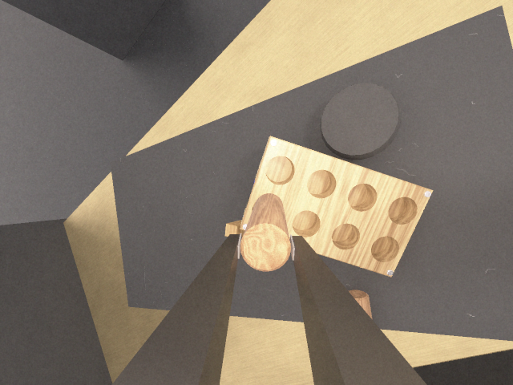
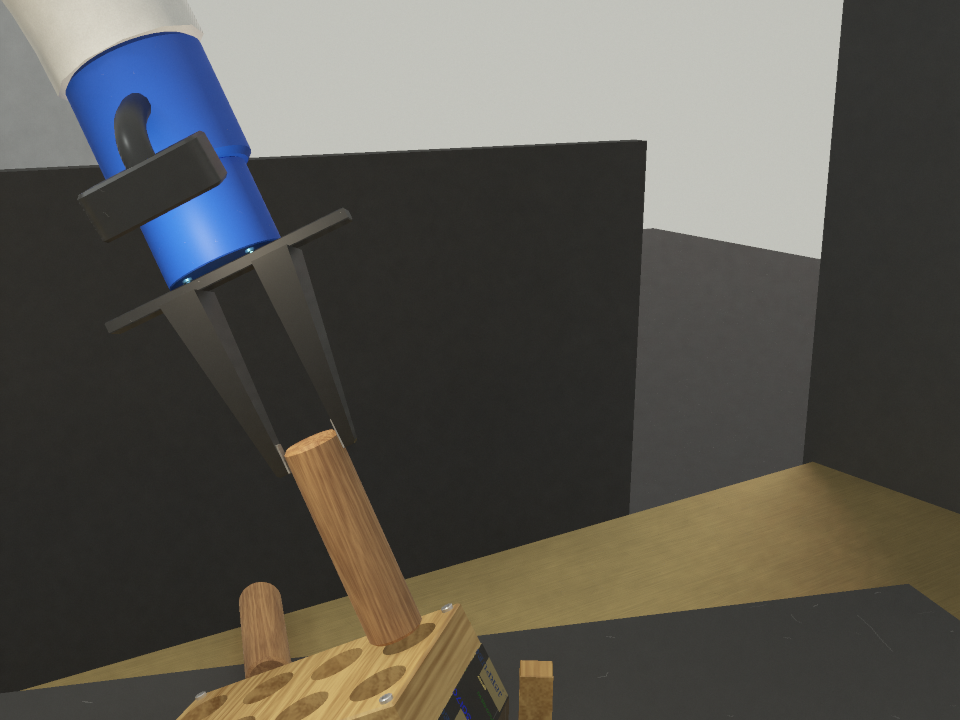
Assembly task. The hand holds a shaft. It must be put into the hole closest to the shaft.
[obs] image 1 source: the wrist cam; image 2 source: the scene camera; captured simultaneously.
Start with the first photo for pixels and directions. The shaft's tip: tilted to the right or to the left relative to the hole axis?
Right
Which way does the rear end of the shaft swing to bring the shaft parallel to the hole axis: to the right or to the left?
Right
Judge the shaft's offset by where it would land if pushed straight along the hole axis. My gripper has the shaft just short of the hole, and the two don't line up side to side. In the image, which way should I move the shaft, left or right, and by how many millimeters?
Left, 2.8 mm
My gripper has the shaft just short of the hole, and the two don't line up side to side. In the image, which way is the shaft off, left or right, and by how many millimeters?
Right, 2.8 mm
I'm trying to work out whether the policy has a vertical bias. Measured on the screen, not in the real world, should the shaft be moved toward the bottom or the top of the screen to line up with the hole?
Bottom
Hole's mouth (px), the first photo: (266, 211)
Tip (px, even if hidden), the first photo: (269, 206)
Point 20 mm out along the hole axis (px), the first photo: (266, 216)
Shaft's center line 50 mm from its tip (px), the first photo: (267, 220)
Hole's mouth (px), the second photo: (409, 638)
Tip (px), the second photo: (397, 633)
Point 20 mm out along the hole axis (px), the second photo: (391, 604)
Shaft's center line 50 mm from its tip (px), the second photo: (357, 545)
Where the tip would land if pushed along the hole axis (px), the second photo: (403, 645)
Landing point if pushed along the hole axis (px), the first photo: (268, 205)
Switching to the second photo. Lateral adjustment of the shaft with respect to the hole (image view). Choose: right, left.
Right
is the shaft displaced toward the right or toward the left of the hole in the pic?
toward the left
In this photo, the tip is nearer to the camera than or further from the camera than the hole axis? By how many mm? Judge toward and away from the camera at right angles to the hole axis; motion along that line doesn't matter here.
Nearer, 5.9 mm
